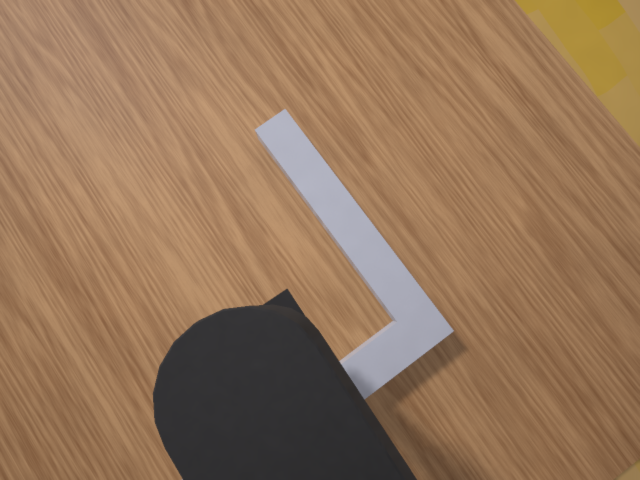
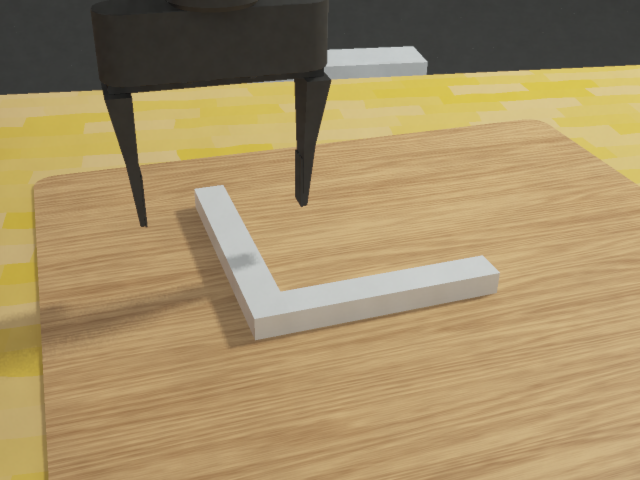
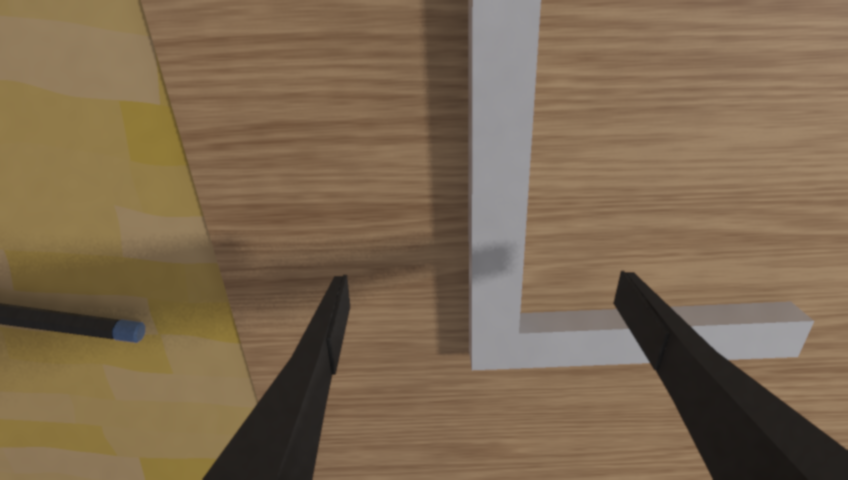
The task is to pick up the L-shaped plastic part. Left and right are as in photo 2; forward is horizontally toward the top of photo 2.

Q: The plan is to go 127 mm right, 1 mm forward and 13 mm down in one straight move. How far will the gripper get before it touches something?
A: All the way
